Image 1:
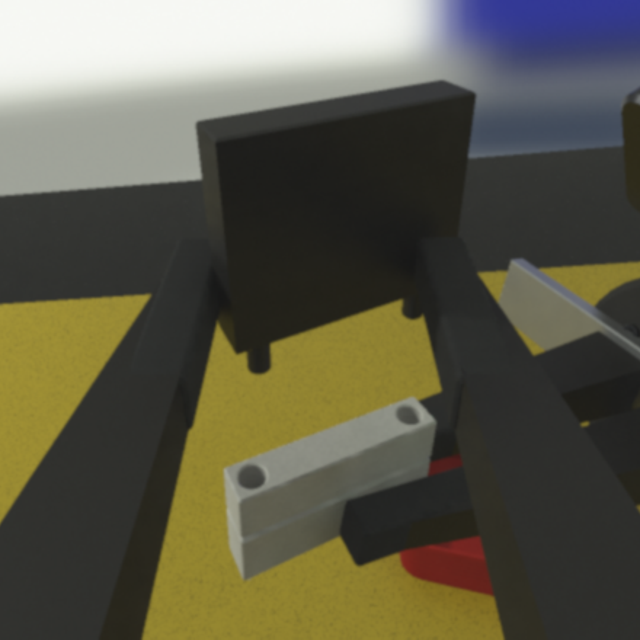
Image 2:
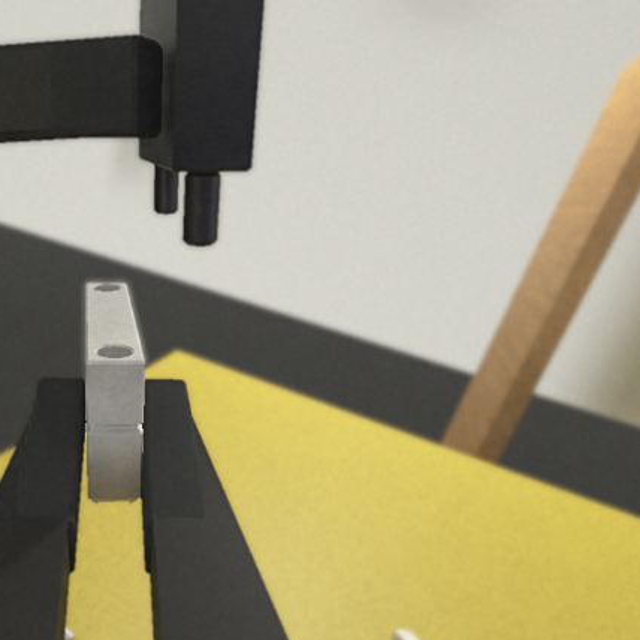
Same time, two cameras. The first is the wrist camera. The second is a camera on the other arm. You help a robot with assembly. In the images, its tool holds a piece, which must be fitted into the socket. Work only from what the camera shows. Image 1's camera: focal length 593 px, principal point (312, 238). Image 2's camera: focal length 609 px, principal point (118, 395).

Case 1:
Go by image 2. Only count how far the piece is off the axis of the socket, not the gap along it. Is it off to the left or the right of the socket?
right
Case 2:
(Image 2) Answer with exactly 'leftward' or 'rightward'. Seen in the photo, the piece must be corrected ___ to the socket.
leftward
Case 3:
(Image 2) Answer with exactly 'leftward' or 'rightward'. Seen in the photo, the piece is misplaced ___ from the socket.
rightward
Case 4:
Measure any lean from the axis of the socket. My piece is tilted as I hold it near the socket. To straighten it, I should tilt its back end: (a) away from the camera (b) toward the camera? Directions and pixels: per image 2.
b
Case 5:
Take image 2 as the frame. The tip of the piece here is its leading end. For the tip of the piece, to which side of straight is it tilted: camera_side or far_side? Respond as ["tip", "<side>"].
["tip", "camera_side"]
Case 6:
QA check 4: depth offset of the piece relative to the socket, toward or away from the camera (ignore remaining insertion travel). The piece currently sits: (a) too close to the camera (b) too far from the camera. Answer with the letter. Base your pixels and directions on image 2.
a
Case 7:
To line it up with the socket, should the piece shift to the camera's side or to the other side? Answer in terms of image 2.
the other side
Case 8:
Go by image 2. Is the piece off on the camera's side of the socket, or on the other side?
the camera's side
